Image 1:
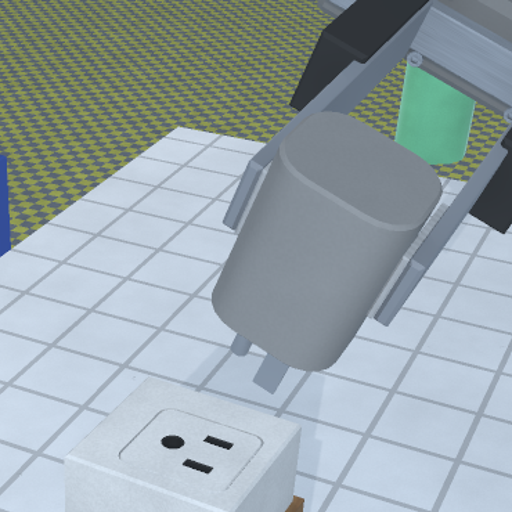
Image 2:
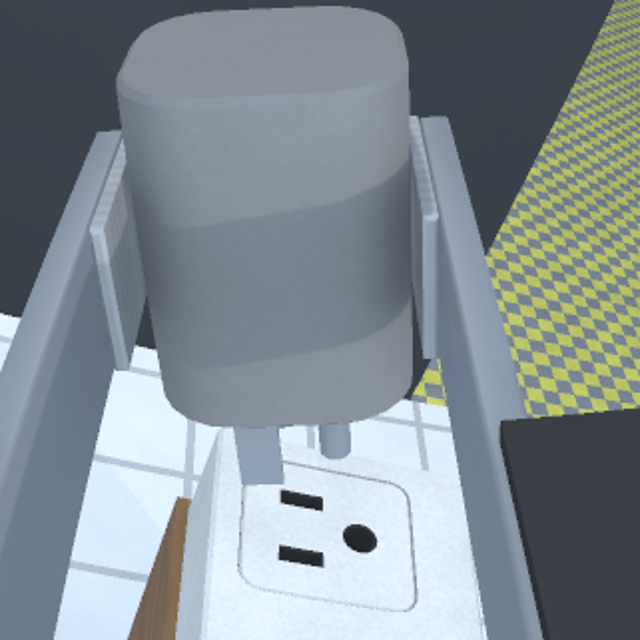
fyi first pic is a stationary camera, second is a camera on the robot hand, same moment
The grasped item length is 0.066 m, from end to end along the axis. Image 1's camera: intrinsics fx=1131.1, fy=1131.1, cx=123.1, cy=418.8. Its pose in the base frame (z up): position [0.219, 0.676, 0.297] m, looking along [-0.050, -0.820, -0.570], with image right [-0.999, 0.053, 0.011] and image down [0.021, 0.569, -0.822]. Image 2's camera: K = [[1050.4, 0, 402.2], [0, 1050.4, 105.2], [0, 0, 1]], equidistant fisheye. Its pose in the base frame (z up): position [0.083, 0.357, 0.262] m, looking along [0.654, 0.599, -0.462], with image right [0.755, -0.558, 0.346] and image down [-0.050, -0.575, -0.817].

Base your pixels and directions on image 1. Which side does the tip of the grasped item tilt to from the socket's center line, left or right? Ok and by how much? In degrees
Left, 16.1 degrees
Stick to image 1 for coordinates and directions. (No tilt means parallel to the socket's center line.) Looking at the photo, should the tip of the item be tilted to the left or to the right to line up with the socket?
To the right.
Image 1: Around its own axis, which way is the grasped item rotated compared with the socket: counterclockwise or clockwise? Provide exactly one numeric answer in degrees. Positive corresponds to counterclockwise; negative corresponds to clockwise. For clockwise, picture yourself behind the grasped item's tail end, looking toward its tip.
0.0
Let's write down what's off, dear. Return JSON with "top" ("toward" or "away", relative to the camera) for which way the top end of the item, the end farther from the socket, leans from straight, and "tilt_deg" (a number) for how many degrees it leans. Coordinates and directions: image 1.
{"top": "toward", "tilt_deg": 14.7}
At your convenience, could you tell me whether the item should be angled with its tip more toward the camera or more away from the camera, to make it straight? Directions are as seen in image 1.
Toward
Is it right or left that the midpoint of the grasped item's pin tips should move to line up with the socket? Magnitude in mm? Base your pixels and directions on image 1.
Left, 15.8 mm
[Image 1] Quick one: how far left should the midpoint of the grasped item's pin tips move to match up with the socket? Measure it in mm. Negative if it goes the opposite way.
15.8
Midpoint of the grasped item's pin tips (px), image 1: (257, 363)
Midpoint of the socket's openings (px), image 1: (191, 448)
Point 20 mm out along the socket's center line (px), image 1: (195, 387)
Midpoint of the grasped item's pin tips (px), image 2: (297, 453)
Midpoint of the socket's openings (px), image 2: (329, 532)
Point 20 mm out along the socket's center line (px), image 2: (365, 466)
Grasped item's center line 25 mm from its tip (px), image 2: (285, 323)
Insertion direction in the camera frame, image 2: [-0.35, 0.82, 0.46]
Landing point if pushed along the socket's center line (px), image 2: (251, 551)
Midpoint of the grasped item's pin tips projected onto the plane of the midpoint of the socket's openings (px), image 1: (249, 450)
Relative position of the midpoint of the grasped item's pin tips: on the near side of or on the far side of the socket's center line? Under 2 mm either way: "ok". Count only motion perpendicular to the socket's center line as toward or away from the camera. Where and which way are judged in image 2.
Near side
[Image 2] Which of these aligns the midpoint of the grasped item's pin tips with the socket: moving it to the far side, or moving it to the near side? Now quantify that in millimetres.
Far side, 11.8 mm
